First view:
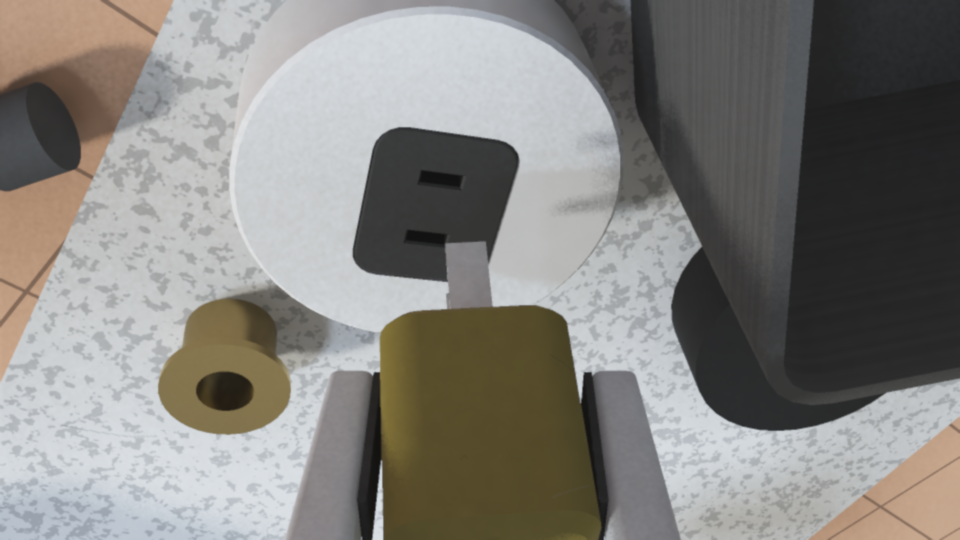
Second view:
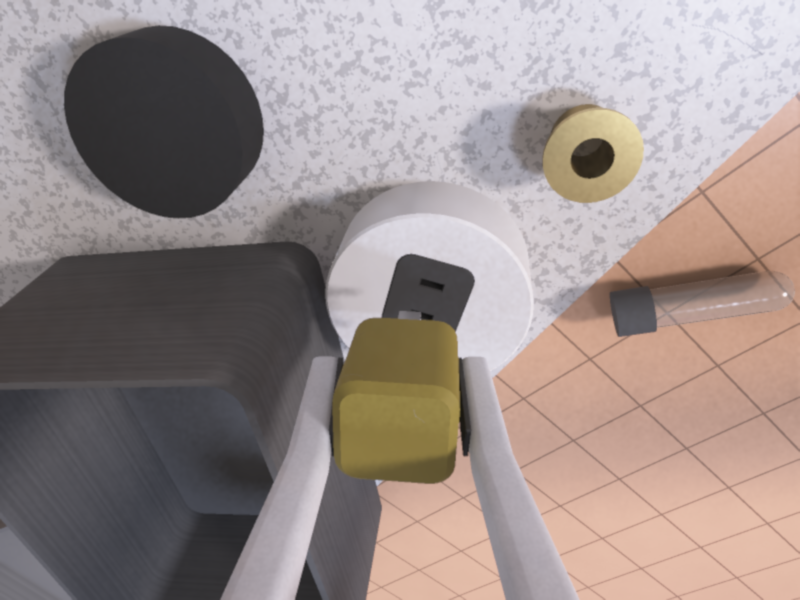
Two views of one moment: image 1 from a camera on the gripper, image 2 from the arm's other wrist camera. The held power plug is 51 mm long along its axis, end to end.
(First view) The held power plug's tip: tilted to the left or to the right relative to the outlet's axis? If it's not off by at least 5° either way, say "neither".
neither
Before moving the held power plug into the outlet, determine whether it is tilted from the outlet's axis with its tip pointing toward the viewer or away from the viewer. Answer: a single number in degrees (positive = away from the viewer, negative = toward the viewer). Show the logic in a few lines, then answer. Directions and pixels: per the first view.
If it were straight, the held power plug would be seen about 40° from end-on
It's seen about 51° from end-on
Its back end leans 51 - 40 = 11° away from the viewer, so its tip points toward the viewer
Answer: -11
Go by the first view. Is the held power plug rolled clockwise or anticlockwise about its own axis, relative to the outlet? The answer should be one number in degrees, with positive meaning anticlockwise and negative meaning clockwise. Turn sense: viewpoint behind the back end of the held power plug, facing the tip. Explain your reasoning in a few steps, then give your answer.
Across its tip, its midline runs from (445, 270) to (484, 268)
Matched to the outlet, that would run from (446, 267) to (483, 271)
So it's rolled about 14° anticlockwise
Answer: 14
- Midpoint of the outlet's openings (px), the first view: (434, 210)
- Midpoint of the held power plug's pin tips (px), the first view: (465, 269)
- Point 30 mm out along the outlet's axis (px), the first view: (451, 325)
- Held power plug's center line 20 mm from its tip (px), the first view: (474, 373)
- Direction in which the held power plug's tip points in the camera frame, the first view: [-0.08, -0.77, 0.63]
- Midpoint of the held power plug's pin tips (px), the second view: (409, 332)
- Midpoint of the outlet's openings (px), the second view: (426, 300)
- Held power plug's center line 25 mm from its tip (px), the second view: (403, 376)
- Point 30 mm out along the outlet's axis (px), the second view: (416, 362)
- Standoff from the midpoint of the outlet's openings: 16.9 mm
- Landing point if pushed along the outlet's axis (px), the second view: (415, 300)
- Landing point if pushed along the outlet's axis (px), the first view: (454, 208)
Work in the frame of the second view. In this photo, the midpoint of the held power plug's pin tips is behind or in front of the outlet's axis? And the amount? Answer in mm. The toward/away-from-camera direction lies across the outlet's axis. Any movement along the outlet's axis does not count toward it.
Behind, 0.4 mm
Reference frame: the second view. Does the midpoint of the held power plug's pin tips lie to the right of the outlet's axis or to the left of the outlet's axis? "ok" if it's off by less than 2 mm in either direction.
Left
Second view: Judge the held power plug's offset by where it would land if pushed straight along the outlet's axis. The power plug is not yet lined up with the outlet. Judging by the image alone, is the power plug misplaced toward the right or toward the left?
Toward the left
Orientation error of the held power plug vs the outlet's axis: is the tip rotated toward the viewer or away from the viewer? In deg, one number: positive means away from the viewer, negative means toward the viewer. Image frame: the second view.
11
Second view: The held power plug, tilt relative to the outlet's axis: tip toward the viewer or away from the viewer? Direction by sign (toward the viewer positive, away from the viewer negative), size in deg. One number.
-11
